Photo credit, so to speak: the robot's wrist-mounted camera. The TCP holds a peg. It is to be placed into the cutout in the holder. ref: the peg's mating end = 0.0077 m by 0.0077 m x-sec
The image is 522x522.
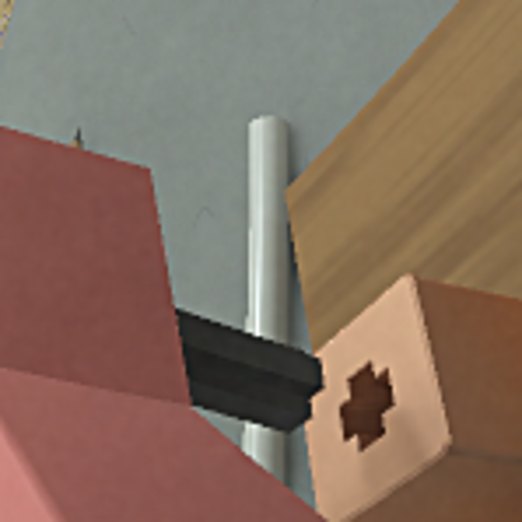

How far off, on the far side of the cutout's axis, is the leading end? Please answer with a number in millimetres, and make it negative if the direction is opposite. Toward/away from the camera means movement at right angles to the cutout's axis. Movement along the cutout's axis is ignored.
-1.5
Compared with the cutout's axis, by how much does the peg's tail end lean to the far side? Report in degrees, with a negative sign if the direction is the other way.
-3
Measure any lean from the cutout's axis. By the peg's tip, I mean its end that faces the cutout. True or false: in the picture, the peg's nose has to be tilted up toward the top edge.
True
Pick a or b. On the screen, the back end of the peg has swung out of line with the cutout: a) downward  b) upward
b
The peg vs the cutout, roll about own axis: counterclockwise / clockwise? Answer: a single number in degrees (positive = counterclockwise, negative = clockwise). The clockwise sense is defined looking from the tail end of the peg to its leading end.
1
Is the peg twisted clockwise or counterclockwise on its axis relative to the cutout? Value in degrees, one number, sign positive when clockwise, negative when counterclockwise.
-1
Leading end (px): [296, 391]
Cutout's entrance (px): [364, 405]
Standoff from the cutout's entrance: 9.3 mm
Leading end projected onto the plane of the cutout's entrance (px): [373, 404]
